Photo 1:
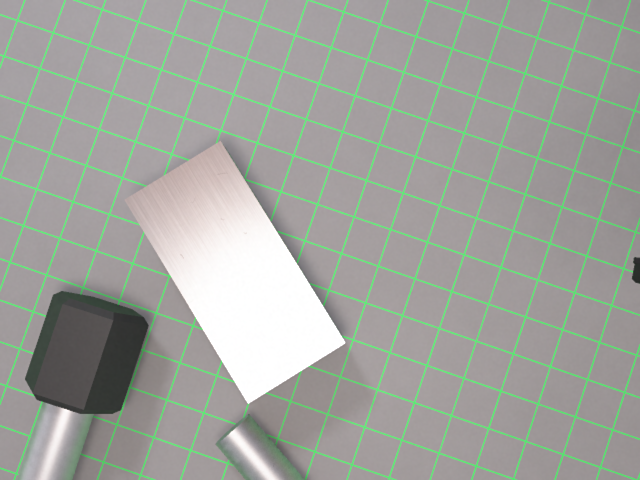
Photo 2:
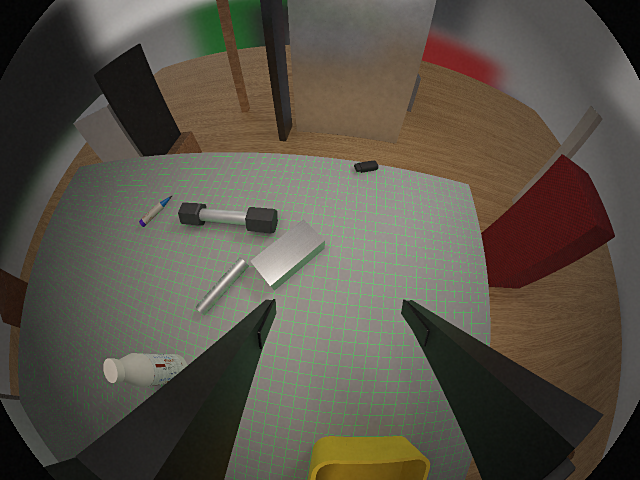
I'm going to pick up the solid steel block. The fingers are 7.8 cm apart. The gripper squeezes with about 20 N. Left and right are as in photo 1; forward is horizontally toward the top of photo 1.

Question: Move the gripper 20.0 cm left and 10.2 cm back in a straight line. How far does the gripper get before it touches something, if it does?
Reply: All the way
